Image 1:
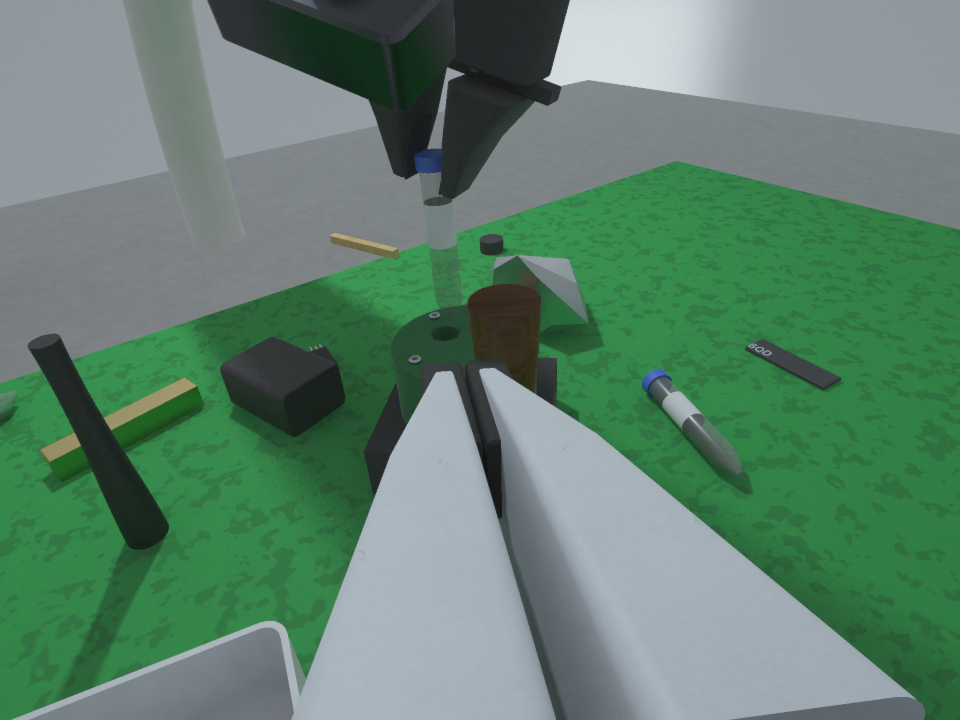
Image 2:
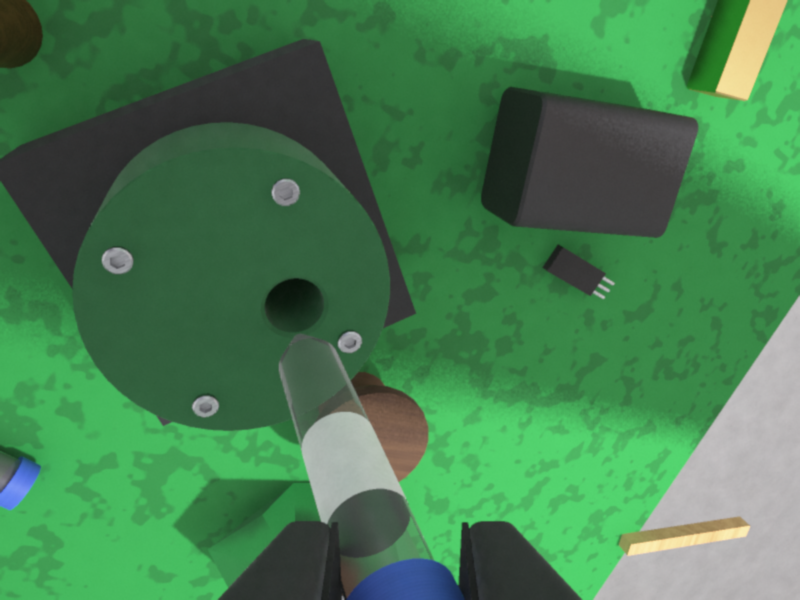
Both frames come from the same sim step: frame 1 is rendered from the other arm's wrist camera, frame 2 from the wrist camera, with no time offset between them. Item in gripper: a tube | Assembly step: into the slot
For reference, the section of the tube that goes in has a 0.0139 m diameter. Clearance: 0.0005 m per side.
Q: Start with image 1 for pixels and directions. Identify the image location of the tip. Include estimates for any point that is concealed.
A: (451, 319)
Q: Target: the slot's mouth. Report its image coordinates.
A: (445, 332)
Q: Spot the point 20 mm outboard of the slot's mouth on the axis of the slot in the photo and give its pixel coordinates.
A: (441, 298)
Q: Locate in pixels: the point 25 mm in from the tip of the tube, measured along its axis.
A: (446, 276)
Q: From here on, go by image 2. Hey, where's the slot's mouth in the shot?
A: (295, 307)
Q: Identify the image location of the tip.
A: (299, 339)
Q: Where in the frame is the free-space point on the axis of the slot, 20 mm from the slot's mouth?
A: (308, 344)
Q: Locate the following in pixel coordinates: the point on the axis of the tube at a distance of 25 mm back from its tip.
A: (320, 394)
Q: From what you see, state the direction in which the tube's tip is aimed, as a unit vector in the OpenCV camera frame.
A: [-0.31, -0.40, 0.86]
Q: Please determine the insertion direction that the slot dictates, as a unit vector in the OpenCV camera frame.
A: [-0.29, -0.39, 0.87]
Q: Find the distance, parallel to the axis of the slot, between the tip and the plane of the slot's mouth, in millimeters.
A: 3.5 mm
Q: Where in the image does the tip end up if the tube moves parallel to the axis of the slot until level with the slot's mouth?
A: (297, 333)
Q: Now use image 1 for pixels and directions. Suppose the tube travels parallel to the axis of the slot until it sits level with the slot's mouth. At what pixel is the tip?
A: (452, 325)
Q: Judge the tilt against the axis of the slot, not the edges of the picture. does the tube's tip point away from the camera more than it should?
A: no
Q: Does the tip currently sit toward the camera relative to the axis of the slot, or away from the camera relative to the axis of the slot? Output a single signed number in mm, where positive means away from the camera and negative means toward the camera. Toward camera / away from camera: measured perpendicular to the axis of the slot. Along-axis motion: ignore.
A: 6.2
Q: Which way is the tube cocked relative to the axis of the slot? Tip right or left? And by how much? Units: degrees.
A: 1 deg right
